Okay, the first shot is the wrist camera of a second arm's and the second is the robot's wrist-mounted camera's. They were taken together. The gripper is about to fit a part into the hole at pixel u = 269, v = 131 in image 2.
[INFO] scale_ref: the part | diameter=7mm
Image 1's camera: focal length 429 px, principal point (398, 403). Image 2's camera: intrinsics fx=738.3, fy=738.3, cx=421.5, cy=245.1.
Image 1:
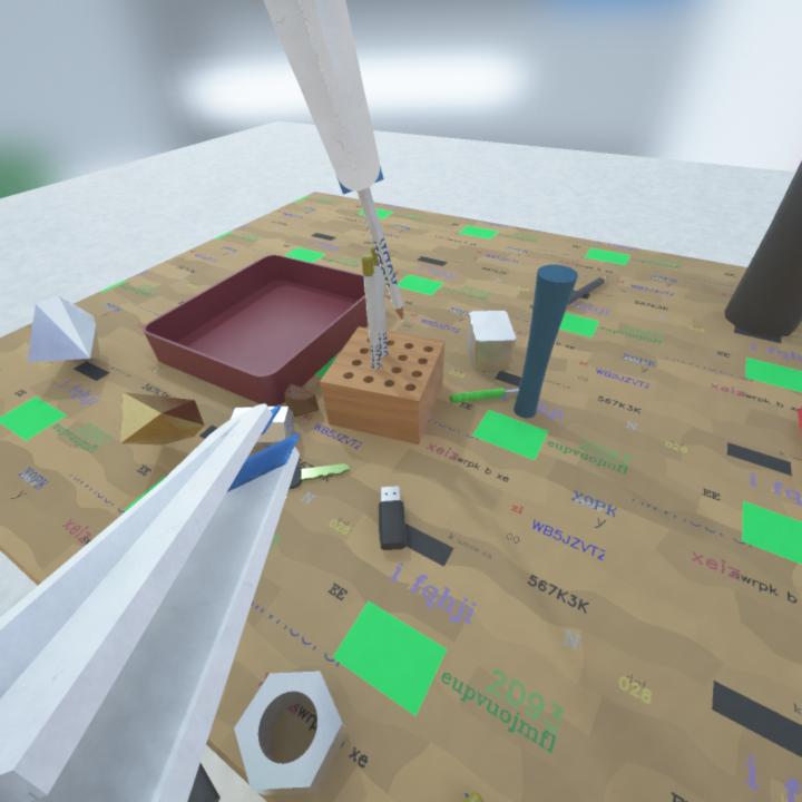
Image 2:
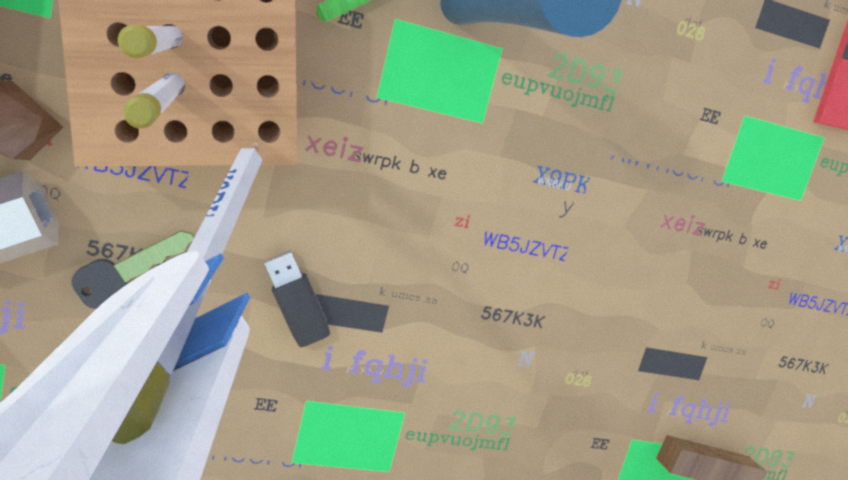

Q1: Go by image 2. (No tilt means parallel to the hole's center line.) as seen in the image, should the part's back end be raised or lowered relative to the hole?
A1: it should be raised.
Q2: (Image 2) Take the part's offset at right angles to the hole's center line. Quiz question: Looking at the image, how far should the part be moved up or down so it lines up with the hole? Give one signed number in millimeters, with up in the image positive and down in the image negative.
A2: -3.4 mm
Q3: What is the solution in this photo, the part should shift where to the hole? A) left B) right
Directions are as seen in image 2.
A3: B
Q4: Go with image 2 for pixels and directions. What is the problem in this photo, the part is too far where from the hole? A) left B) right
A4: A
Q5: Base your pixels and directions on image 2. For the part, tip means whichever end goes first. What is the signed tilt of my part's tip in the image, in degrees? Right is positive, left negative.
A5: 10.0°
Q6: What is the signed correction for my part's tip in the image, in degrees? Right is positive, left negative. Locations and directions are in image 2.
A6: -10.0°
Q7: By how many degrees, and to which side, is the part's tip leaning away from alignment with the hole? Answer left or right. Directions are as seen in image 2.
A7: 10.0 degrees, right
